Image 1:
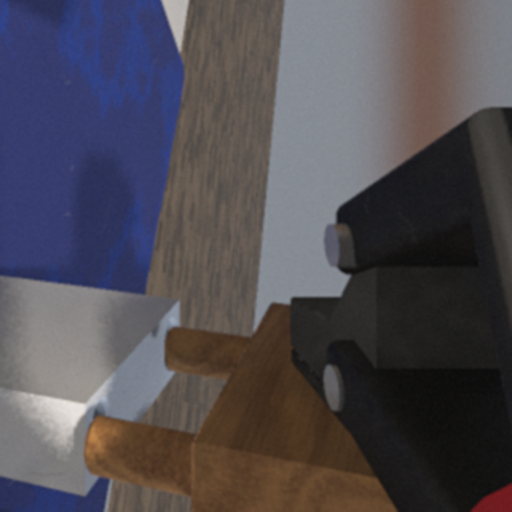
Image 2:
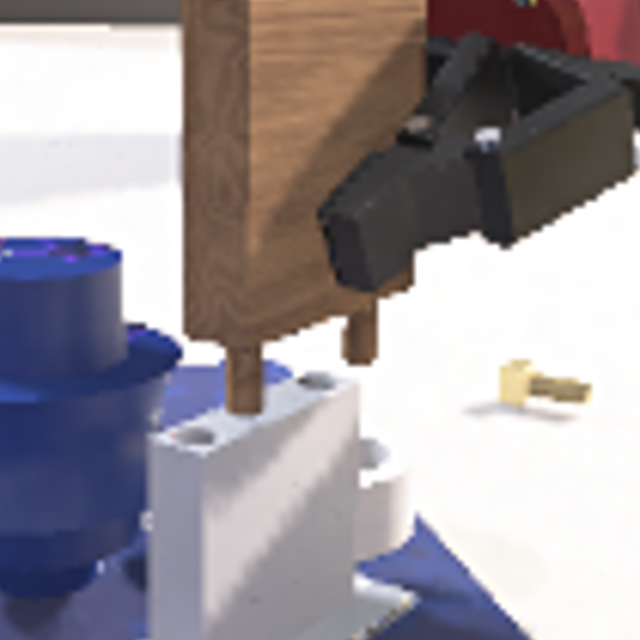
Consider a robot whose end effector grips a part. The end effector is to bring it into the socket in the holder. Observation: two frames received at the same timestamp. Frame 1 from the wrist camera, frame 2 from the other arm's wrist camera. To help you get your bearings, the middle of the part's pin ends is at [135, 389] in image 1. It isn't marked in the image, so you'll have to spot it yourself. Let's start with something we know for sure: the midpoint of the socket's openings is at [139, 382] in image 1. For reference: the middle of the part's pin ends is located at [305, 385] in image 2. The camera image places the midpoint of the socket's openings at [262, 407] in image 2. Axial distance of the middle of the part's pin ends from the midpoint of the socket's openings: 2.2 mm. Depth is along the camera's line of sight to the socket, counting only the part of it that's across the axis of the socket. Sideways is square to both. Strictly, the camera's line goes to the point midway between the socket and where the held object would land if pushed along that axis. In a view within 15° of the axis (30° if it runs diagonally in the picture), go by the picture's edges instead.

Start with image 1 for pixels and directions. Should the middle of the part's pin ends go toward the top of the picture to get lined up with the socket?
yes

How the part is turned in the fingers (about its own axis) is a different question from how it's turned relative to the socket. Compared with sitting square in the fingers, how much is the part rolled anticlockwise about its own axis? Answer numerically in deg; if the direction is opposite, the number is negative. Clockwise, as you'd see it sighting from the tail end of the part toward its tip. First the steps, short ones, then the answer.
Across its tip, its midline runs from [135, 366] to [135, 412]
Square in the fingers, that would run from [135, 366] to [135, 412]
So it's rolled about 0°
Final answer: 0

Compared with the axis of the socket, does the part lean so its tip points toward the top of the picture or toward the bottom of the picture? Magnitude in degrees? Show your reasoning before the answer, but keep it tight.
Tip at [135, 389]
20 mm back along its center line: [279, 415]
If it were straight, that would be at [279, 415]
The difference has a component of 0.0 px toward the top of the picture
At about 8.06 px/mm, that's 0.0 / 8.06 = 0.0 mm
Its tail end leans asin(0.0 / 20) = 0° that way
Final answer: 0 degrees

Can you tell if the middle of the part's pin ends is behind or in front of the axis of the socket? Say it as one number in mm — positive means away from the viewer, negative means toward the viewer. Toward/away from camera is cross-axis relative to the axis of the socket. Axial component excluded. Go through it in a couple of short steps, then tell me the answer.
Image 1: tip at [135, 389], socket at [139, 382]
Image 2: tip at [305, 385], socket at [262, 407]
Let g be the gap along the axis, d the offset away from image 1's camera, and s the offset downward in image 1
s ≈ 1.1 mm
In image 1 it looks -0.5 mm out along the axis: 0.96 g + 0.27 d = -0.5
In image 2 it looks 7.9 mm across the axis (right is positive): -0.87 d - 0.5 s = 7.9
Solving: g = 2.2 mm, d = -9.7 mm
Final answer: -9.7
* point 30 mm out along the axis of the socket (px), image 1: [346, 418]
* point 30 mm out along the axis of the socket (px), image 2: [264, 250]
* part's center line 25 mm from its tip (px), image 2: [308, 258]
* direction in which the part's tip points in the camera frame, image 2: [-0.08, 0.95, 0.30]
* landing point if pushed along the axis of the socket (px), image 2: [305, 396]
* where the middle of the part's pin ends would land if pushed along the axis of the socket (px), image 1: [120, 386]
